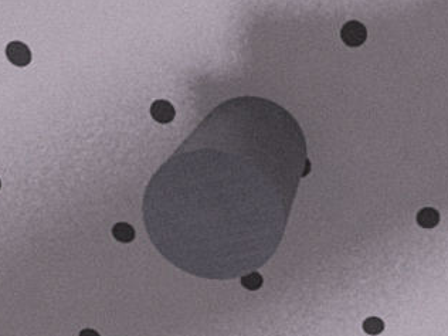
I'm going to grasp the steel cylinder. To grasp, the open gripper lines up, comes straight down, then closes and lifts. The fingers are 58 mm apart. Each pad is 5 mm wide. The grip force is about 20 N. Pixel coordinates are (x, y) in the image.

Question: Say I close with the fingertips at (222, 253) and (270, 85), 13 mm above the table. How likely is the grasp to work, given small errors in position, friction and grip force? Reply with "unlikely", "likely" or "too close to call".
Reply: likely
